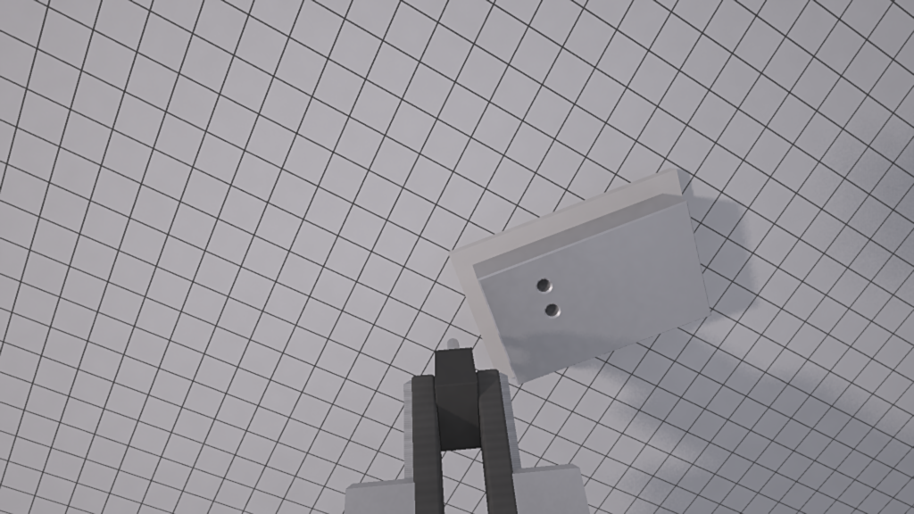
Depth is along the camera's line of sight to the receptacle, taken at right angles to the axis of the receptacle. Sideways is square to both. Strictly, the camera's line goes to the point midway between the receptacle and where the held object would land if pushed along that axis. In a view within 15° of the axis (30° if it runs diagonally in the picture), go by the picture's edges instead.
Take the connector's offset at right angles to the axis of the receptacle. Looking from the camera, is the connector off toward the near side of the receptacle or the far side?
Far side
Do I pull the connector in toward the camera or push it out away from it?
Pull it in toward the camera, 3.7 mm.
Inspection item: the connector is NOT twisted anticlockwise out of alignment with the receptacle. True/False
True
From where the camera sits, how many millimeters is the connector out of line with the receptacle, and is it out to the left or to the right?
29.8 mm, to the left
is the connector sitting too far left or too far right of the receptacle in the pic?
too far left
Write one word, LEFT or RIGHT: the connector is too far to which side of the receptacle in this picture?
LEFT
